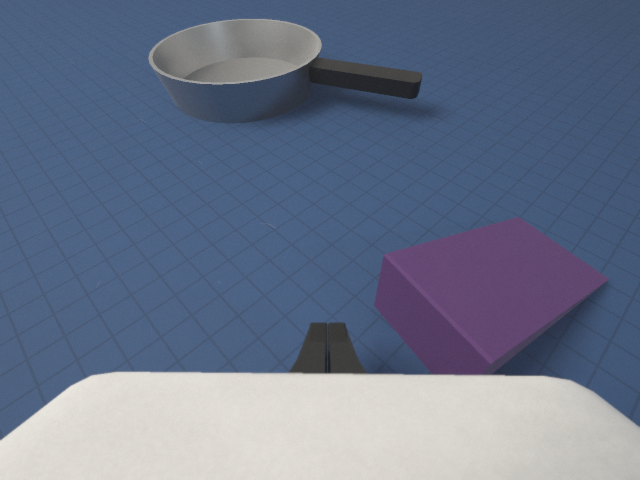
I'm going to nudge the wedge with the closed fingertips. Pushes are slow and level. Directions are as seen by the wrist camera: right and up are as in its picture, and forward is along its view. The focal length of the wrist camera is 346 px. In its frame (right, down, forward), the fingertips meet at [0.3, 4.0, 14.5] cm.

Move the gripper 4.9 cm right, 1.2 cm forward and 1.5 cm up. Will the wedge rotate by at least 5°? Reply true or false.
false
